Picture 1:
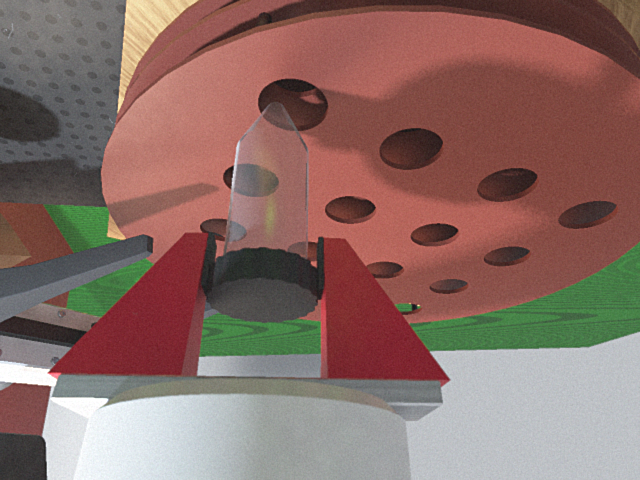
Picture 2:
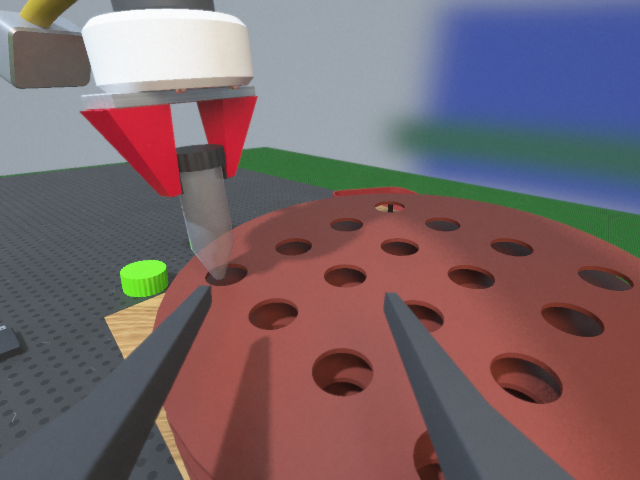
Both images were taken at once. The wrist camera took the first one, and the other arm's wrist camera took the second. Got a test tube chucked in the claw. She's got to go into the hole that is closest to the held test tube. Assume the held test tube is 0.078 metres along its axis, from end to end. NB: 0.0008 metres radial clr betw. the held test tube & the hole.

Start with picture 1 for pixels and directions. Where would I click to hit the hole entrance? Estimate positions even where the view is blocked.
(293, 106)
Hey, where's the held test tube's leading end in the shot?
(276, 108)
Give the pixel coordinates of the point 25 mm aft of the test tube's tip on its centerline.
(272, 159)
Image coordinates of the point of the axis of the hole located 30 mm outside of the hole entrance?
(286, 170)
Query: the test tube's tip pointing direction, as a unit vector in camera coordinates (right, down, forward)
[0.00, -0.85, 0.52]
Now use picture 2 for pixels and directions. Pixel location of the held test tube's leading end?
(219, 277)
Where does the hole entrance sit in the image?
(226, 274)
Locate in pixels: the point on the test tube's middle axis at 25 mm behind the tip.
(212, 239)
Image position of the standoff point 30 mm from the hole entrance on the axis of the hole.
(218, 231)
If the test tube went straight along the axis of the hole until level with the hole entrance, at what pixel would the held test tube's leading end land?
(219, 279)
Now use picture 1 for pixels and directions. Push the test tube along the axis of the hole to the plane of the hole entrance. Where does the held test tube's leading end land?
(276, 105)
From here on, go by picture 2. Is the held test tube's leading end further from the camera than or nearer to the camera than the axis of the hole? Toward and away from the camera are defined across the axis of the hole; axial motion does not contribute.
nearer
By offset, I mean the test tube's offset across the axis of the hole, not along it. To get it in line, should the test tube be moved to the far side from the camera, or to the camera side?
To the far side from the camera, 4.3 mm.
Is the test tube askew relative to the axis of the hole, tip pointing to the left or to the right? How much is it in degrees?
0°
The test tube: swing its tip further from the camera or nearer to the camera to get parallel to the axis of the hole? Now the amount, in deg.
4° further
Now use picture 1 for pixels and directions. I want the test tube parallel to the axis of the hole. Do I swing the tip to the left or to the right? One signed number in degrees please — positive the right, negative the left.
2
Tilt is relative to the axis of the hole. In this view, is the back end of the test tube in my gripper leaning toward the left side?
No
